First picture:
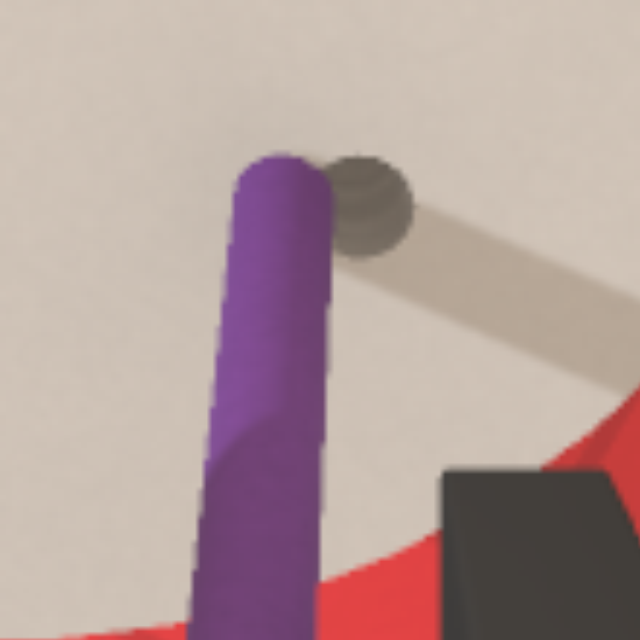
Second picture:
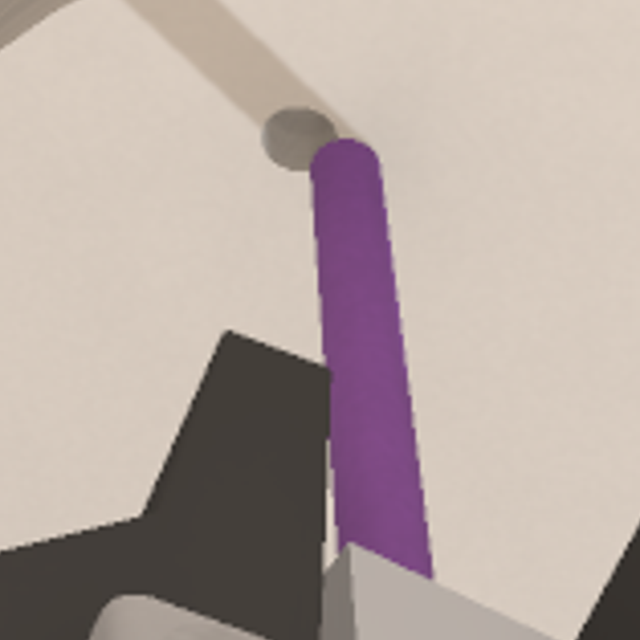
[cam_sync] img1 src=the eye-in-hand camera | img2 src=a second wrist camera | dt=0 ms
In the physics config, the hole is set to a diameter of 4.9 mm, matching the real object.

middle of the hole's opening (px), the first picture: (359, 207)
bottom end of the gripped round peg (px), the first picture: (283, 199)
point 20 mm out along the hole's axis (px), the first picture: (398, 444)
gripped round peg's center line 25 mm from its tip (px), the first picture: (256, 562)
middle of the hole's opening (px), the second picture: (299, 139)
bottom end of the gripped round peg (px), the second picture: (345, 169)
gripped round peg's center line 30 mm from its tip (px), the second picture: (380, 521)
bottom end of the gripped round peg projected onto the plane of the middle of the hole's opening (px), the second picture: (345, 164)
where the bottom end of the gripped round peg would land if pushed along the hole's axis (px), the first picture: (283, 195)
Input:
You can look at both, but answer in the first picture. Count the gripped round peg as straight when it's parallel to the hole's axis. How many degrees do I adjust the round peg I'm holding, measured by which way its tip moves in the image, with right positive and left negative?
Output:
-5.5°
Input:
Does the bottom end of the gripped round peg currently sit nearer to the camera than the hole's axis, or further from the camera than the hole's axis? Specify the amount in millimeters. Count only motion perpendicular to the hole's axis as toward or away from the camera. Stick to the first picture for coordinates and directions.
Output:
nearer, 0.9 mm
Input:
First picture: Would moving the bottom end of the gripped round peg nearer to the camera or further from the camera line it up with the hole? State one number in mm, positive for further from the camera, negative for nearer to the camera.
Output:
0.9
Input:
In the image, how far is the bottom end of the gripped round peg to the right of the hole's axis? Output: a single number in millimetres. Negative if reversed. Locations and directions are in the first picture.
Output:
-3.3
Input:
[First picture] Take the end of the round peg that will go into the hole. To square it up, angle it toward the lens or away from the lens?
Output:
Away from the lens
